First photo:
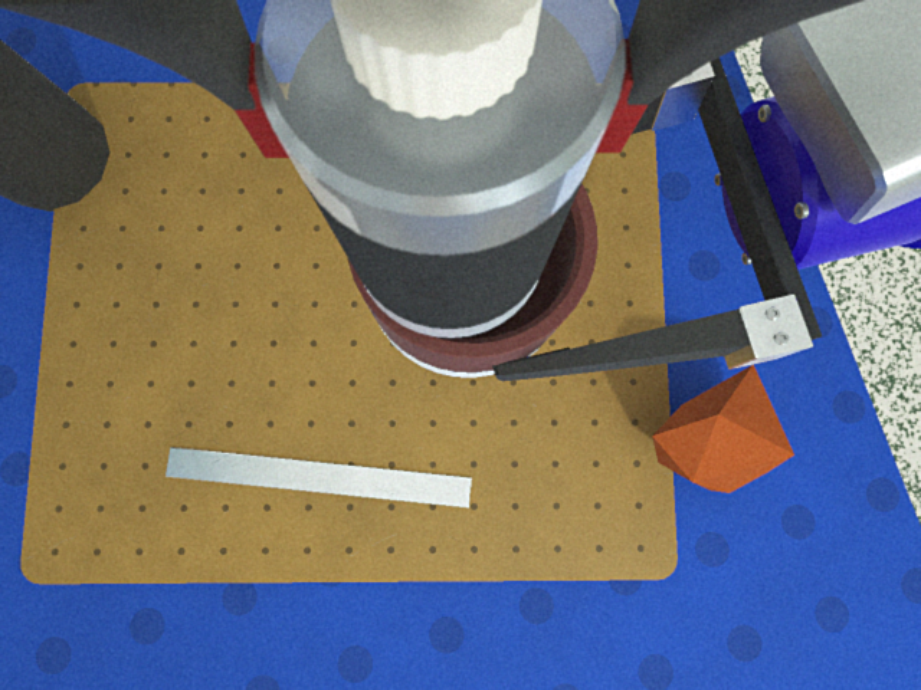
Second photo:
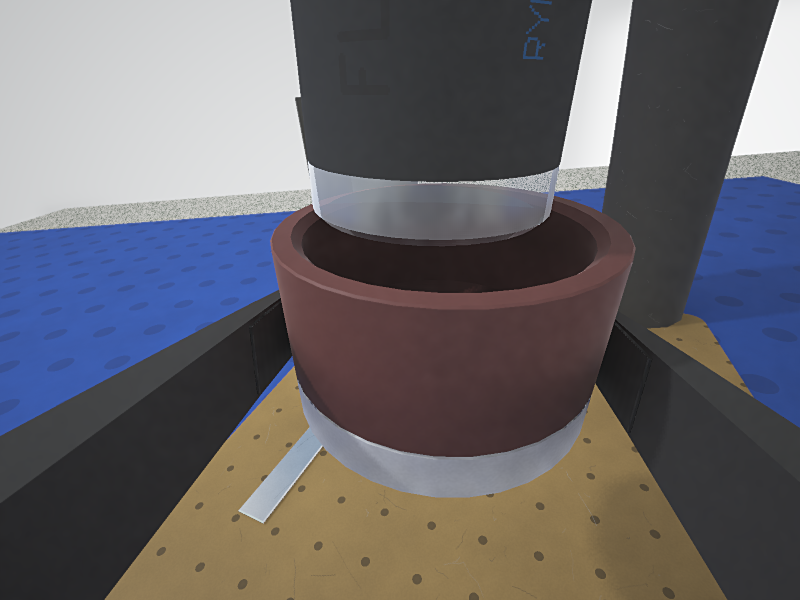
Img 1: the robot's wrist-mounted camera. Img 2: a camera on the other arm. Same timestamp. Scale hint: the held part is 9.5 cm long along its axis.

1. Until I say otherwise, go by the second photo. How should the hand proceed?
Move the held part 3.7 mm right and 7.9 mm closer to the camera. Then push it straight in.
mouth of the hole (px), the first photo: [472, 233]
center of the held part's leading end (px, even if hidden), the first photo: [450, 248]
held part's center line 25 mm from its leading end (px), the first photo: [448, 211]
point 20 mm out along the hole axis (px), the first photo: [475, 204]
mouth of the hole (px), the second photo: [444, 221]
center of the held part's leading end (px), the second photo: [429, 208]
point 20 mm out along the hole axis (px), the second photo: [447, 129]
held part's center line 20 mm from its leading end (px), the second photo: [432, 121]
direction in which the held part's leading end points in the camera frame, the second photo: [0.00, 0.87, 0.49]
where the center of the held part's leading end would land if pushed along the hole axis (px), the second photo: [429, 211]
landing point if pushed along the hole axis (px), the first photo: [450, 249]
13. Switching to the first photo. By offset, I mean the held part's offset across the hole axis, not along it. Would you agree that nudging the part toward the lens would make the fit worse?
Yes
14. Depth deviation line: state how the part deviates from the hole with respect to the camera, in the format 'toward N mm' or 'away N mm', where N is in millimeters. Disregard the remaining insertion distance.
toward 5.8 mm
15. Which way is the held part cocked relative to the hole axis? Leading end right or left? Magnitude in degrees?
1 deg right
